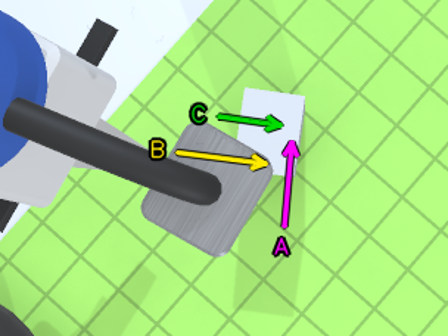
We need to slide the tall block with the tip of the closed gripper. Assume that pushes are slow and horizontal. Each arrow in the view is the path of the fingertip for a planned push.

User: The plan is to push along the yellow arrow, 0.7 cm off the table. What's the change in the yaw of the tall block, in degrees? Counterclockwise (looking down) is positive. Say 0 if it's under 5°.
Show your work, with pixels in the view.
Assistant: The push goes from [177, 152] to [264, 163].
In the view, it goes mostly right.
The center of mass is at [272, 136].
The push's line passes below the center of mass.
Pushing right, below the center of mass, turns it counterclockwise.
Answer: 22
